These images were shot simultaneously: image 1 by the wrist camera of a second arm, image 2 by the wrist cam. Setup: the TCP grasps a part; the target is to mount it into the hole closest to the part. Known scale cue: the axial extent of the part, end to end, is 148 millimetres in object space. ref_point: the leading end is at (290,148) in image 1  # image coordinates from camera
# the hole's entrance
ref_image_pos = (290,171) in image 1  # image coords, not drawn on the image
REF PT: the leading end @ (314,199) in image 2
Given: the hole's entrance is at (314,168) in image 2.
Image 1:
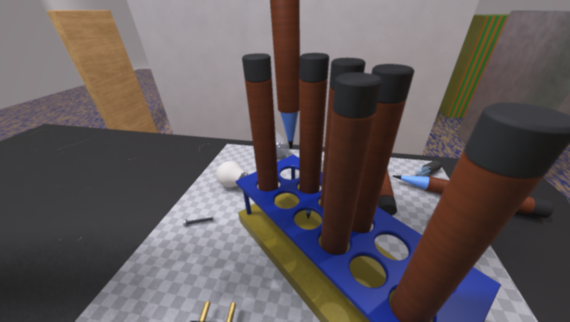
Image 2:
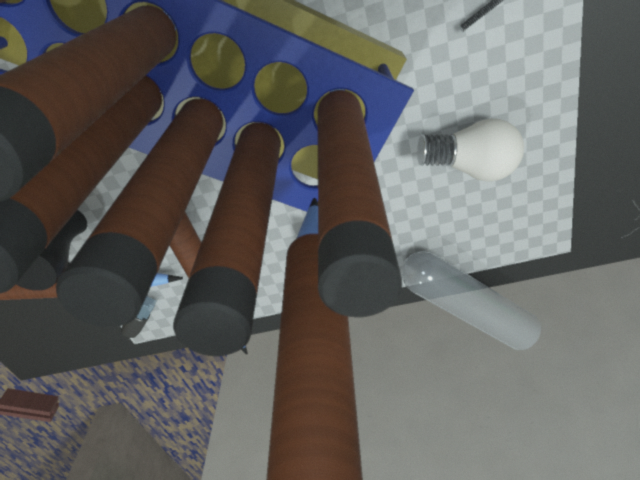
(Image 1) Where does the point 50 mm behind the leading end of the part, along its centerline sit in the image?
(288,94)
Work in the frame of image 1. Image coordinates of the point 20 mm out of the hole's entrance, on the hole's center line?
(290,154)
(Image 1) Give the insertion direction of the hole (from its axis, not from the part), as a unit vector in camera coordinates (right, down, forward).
[0.02, 0.83, 0.56]
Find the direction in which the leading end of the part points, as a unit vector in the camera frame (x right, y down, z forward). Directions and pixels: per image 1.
[0.04, 0.81, 0.58]
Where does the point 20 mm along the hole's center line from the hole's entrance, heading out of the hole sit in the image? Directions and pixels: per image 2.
(314,190)
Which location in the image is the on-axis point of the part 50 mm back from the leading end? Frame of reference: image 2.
(314,279)
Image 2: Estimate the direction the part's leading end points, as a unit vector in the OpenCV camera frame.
[0.00, -0.56, 0.83]
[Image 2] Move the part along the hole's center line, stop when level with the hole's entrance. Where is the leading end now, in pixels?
(314,170)
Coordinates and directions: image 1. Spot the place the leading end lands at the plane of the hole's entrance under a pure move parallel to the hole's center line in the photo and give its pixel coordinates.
(291,171)
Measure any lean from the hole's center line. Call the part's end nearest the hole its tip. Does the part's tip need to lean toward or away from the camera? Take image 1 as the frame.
It needs to lean toward the camera.
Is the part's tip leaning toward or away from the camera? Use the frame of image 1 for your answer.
It's leaning away from the camera.
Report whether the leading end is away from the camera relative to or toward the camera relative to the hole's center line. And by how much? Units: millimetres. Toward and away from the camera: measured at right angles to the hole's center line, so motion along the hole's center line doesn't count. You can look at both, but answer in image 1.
Away, 1.0 mm
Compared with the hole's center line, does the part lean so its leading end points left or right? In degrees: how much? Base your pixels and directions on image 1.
Right, 1°
